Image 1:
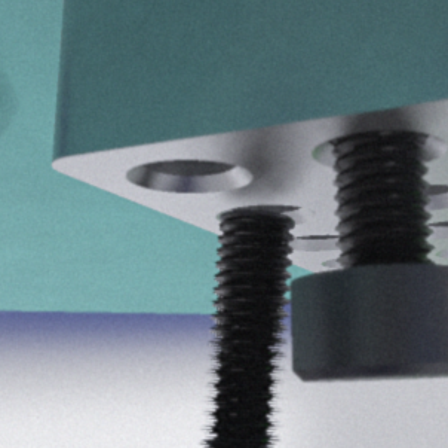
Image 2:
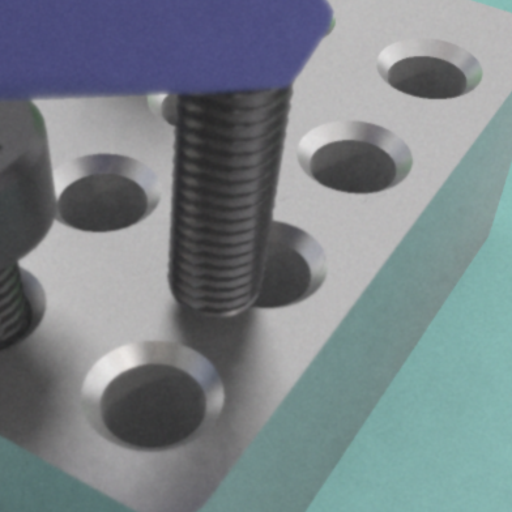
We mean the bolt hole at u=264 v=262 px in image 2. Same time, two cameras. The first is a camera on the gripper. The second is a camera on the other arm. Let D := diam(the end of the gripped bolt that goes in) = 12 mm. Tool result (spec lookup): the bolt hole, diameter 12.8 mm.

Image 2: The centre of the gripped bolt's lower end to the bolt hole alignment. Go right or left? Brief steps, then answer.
Tip at [214, 284], bolt hole at [264, 262]
Gap along the axis ≈ 2.2 mm
Pushed straight in, it lands at [213, 296]
Its miss has a component of 48.4 px left
Scale that way ≈ 7.7 px/mm
Offset = 48.4 / 7.7 = 6.3 mm
Final answer: right
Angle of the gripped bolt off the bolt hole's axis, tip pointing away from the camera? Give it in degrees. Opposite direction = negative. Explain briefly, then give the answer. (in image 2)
If it were straight, the gripped bolt would be seen about 45° from end-on
It's seen about 41° from end-on
Its back end leans 45 - 41 = 4° closer to the camera, so its tip points farther from the camera
Final answer: 4
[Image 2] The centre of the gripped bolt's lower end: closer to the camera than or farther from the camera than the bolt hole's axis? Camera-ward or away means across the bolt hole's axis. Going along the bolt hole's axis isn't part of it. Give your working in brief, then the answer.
Image 2: tip at [214, 284], bolt hole at [264, 262]
Image 1: tip at [257, 217], bolt hole at [267, 216]
Let g be the gap along the axis, d the offset away from image 2's camera, and s the offset to the right in image 2
s ≈ -6.3 mm
In image 2 it looks -3.2 mm out along the axis: 0.72 g + 0.69 d + 0.02 s = -3.2
In image 1 it looks 0.1 mm out along the axis: 0.97 g + 0.14 d + 0.18 s = 0.1
Solving: g = 2.3 mm, d = -6.8 mm
Final answer: closer
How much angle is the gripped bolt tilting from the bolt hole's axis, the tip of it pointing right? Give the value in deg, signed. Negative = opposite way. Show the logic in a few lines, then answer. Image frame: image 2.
Tip at [214, 284]
20 mm back along its center line: [226, 164]
If it were straight, that would be at [216, 156]
The difference has a component of 10.4 px right
At about 9.08 px/mm, that's 10.4 / 9.08 = 1.1 mm
Its back end leans asin(1.1 / 20) = 3° that way, so its tip points left
Final answer: -3
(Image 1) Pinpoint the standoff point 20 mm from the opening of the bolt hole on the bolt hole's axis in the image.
[268, 341]
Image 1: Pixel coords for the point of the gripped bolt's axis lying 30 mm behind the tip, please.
[241, 425]
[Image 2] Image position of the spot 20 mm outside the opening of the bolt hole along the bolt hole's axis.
[273, 137]
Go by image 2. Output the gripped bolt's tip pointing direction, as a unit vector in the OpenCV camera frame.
[-0.07, 0.56, 0.83]
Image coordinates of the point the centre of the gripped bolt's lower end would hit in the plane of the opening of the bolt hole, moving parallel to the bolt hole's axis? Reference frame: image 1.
[257, 203]
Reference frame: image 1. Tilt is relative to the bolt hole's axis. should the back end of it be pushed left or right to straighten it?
right
